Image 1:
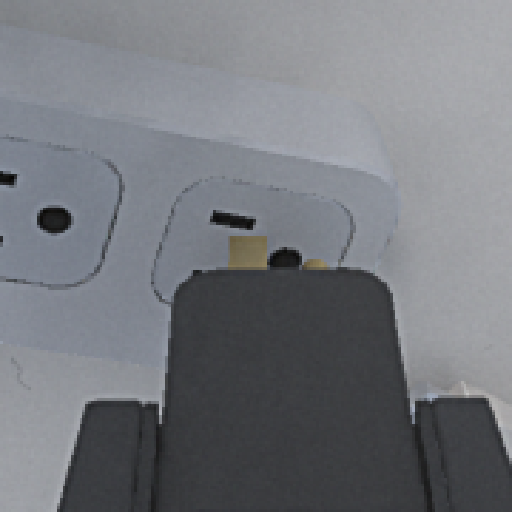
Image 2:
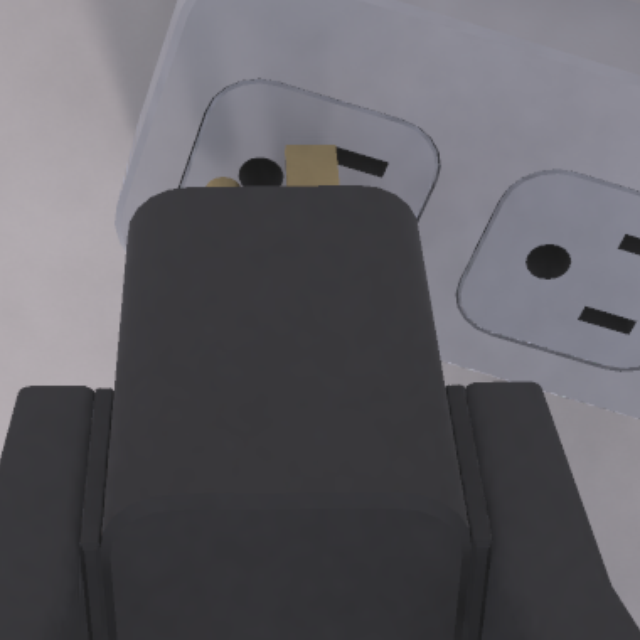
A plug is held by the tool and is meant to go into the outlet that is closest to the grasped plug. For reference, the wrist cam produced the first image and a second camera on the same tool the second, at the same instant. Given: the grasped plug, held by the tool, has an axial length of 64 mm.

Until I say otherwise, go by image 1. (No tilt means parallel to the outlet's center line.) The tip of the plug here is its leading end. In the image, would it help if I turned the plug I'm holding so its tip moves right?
No
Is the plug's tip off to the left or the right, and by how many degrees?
The right, 5°
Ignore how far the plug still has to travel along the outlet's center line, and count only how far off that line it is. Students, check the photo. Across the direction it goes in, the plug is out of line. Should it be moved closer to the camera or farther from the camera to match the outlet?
Closer
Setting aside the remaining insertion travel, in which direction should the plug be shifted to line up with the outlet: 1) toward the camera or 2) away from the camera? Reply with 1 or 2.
1
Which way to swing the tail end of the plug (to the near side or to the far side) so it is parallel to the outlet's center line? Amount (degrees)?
2° to the far side
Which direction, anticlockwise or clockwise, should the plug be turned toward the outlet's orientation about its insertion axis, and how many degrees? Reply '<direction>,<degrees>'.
clockwise,18
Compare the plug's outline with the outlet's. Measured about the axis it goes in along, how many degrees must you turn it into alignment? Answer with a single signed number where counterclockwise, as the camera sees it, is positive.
-18 degrees
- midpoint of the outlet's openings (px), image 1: (251, 255)
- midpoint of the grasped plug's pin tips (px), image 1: (279, 268)
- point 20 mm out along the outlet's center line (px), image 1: (263, 337)
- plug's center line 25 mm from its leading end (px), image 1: (283, 372)
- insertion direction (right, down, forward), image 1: [-0.08, -0.56, 0.82]
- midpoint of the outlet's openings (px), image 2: (304, 188)
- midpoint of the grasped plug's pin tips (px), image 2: (269, 188)
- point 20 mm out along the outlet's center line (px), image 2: (297, 287)
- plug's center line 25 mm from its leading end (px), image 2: (274, 322)
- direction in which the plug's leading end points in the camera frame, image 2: [0.01, -0.54, 0.84]
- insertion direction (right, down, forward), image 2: [0.10, -0.51, 0.85]
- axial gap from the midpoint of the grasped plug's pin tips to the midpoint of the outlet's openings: 2.2 mm
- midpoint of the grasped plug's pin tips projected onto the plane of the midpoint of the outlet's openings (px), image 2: (270, 179)
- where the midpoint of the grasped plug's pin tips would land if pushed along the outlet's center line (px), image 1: (277, 259)
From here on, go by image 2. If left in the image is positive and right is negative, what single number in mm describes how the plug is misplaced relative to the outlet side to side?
+4.5 mm
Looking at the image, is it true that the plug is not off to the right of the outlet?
Yes
